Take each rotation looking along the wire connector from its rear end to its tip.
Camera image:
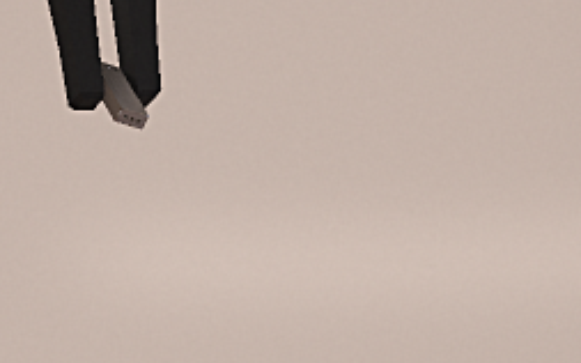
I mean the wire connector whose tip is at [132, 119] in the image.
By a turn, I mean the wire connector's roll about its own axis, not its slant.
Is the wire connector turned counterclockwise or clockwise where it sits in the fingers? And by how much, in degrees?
21° counterclockwise

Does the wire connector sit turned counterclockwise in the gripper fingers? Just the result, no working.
yes
